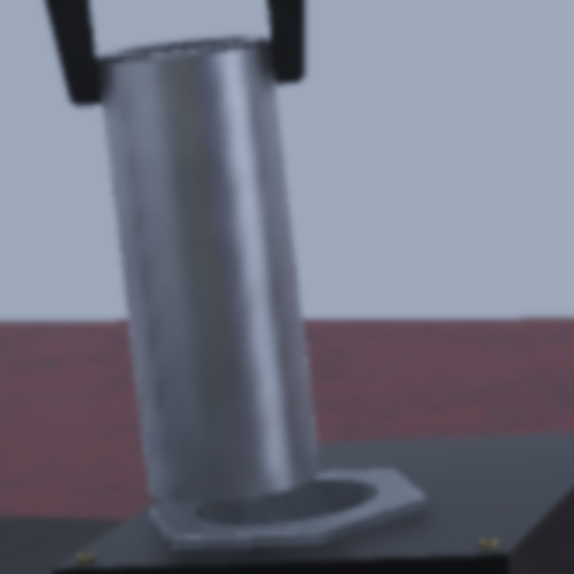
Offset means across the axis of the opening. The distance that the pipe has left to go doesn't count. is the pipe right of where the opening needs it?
no
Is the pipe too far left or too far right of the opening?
left
